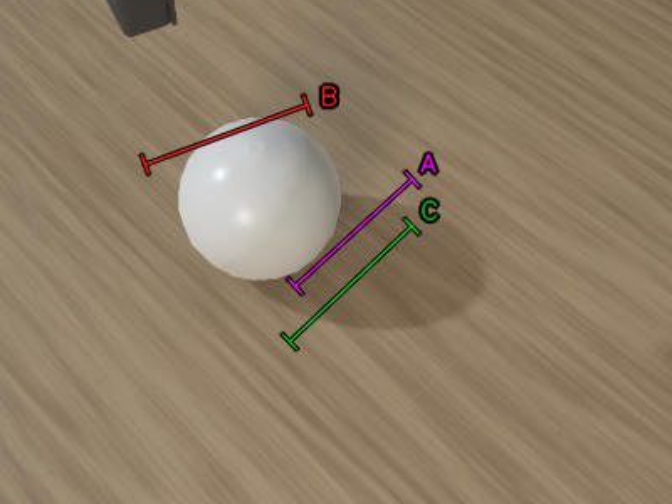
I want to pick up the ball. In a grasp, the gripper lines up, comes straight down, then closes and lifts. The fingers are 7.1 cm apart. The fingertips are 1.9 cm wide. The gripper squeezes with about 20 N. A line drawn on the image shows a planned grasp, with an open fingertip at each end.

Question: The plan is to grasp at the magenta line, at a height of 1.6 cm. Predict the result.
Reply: A finger hits the ball on the way in.
